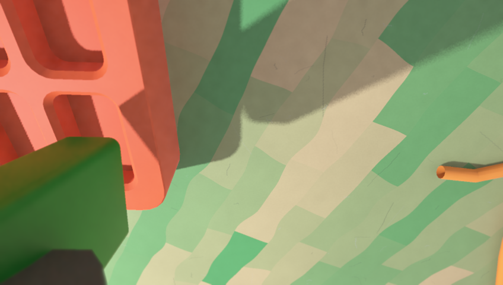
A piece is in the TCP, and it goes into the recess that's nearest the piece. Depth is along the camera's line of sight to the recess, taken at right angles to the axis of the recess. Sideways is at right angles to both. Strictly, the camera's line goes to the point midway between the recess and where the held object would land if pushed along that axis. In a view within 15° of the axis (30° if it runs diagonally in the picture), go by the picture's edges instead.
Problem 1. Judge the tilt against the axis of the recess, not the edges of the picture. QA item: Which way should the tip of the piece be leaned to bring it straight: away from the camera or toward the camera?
The tip should be leaned 16° toward the camera.
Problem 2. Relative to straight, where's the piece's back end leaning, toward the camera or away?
It's leaning toward the camera.
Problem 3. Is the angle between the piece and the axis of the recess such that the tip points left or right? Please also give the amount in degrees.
Right, 10°
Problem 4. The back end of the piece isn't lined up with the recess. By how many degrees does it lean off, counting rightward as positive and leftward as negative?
-10°
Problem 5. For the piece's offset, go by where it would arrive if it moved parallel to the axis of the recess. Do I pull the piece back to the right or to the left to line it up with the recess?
left
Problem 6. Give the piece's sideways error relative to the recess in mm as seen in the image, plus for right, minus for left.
+8.6 mm
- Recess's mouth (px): (94, 146)
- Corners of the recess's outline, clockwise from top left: (44, 96), (111, 98), (134, 187), (80, 185)
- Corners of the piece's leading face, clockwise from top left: (59, 136), (119, 137), (129, 238), (75, 237)
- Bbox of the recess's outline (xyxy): [44, 96, 134, 187]
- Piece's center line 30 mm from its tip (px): (30, 247)
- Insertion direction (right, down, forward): [0.03, -0.56, 0.83]
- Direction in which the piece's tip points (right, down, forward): [-0.02, -0.27, 0.96]
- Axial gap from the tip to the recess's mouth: 16.6 mm
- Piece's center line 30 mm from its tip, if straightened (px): (37, 278)
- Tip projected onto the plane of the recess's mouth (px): (117, 158)
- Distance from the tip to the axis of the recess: 8.6 mm
